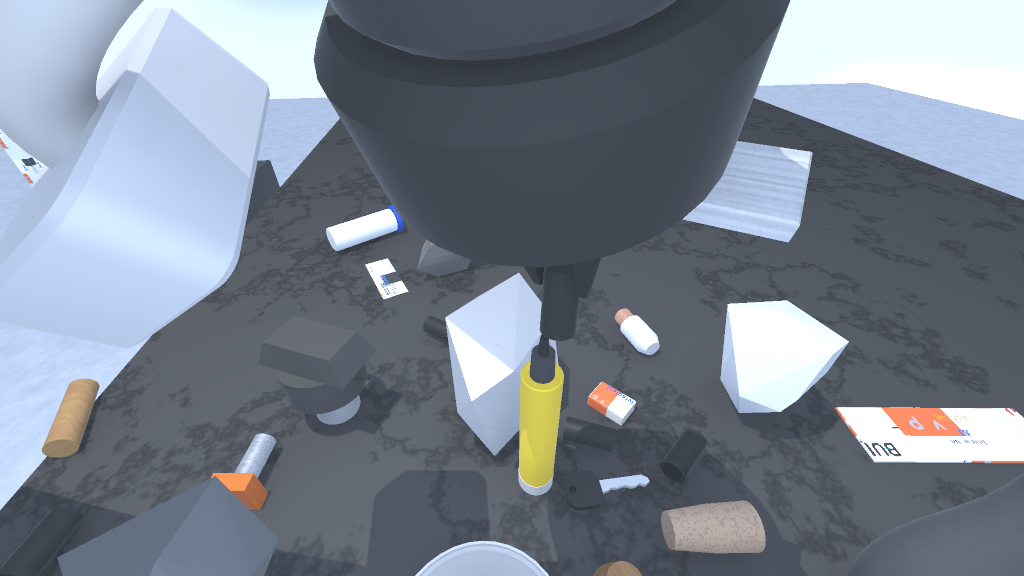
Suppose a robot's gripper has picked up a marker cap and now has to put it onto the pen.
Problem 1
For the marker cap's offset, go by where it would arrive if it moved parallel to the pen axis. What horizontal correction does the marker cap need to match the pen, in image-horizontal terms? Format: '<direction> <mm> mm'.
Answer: left 4.9 mm

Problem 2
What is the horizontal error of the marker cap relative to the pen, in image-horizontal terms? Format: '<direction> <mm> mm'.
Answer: right 4.9 mm

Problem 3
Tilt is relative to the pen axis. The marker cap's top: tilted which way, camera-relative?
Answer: Away from the camera.

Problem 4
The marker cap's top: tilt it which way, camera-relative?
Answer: Toward the camera.

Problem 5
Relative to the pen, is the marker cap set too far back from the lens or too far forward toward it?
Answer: Too far back from the lens, 1.1 mm.
